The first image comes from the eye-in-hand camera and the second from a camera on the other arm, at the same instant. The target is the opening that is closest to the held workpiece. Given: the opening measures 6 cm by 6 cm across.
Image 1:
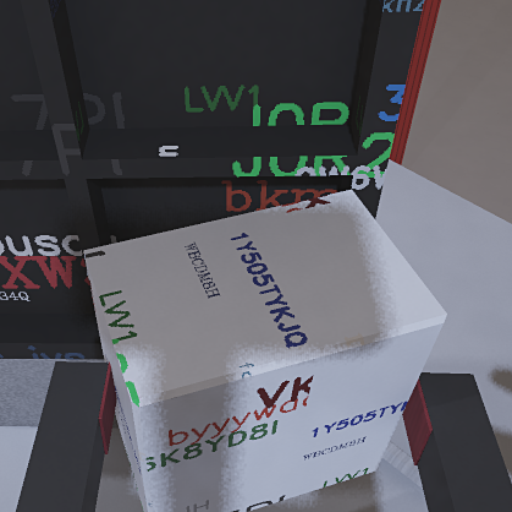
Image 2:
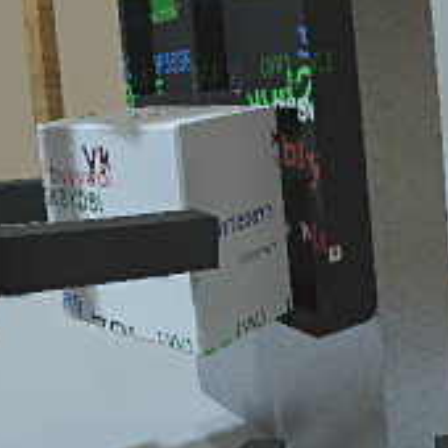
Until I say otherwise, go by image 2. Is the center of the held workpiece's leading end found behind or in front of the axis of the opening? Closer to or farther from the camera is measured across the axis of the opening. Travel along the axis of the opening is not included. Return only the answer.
in front

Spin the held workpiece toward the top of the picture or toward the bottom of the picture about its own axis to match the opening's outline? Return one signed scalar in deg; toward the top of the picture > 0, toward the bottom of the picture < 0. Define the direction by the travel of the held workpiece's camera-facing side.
+2.1

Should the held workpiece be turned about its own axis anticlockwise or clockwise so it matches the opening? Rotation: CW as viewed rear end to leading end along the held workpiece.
anticlockwise

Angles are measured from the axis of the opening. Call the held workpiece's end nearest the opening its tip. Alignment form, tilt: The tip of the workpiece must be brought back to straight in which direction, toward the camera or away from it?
The tip must be brought back 20.0° toward the camera.

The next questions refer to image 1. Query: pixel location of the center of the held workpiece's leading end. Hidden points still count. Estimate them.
x=218, y=309

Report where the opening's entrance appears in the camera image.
x=219, y=272

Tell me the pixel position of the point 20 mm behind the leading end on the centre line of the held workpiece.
x=248, y=373

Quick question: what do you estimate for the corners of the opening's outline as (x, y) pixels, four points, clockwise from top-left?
x=86, y=178, x=353, y=175, x=323, y=344, x=121, y=343

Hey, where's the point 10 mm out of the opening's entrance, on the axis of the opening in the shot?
x=218, y=300

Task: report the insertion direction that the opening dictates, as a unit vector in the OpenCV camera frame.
[0.05, -0.77, 0.63]

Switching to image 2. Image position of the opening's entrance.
x=254, y=203

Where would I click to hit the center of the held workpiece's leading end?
x=208, y=202

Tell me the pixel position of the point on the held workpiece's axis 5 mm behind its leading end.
x=196, y=205

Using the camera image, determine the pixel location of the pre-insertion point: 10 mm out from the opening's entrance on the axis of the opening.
x=226, y=209

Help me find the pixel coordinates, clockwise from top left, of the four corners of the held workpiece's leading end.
x=135, y=110, x=274, y=108, x=291, y=303, x=155, y=278

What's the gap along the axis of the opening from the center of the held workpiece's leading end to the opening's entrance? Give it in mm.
15.9 mm

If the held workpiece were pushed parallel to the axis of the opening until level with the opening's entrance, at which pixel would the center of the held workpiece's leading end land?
x=253, y=192

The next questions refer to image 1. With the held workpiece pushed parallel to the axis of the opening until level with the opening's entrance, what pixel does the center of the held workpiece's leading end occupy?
x=219, y=263

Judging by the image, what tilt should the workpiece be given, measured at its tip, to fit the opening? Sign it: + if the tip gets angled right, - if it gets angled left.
20.6°
